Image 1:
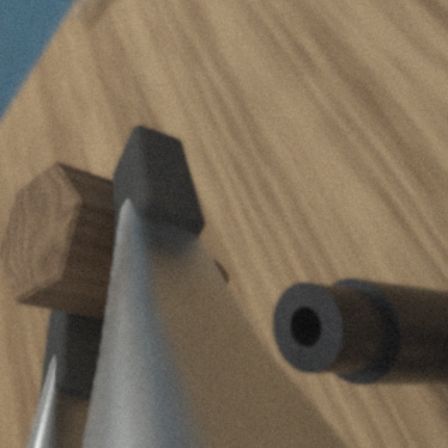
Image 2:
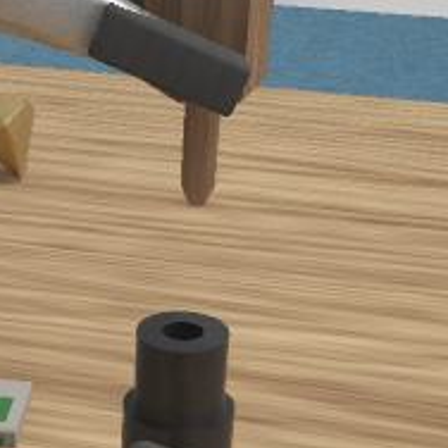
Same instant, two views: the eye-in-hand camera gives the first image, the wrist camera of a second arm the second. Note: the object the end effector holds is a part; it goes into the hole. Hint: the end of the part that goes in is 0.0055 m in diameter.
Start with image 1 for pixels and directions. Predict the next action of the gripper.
Tilt the part's rear end 5.1° toward the bottom of the picture and 4.6° to the far side, pivoting on its tip. Shift the part 6.8 mm toward the bottom of the picture and 5.1 mm to the far side. Then guide it straight in.
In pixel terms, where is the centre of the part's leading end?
(222, 278)
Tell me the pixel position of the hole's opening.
(305, 326)
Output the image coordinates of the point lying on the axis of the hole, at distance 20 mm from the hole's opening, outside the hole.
(228, 321)
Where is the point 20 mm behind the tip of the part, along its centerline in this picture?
(130, 254)
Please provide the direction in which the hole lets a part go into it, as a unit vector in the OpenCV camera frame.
[0.81, 0.23, 0.54]
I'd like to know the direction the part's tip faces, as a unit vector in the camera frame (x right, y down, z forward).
[0.75, 0.33, 0.57]
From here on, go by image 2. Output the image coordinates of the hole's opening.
(182, 331)
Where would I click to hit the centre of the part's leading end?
(196, 202)
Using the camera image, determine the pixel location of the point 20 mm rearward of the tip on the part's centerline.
(204, 80)
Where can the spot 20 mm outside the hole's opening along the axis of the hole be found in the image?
(188, 222)
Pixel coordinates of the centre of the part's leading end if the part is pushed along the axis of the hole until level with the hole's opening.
(187, 352)
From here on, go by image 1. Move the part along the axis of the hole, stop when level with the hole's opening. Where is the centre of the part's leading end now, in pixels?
(327, 291)
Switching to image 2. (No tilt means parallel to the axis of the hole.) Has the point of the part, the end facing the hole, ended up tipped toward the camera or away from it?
Away from it
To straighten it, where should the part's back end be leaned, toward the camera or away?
It should be leaned away from the camera.
